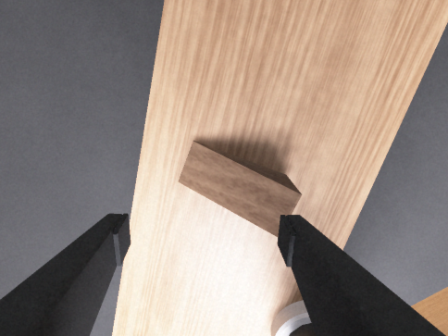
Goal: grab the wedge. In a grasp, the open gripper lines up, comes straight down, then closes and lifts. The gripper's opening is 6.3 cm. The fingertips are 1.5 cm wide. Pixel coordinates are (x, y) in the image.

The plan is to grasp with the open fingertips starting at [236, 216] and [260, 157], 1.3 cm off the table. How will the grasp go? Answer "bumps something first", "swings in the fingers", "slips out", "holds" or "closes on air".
holds
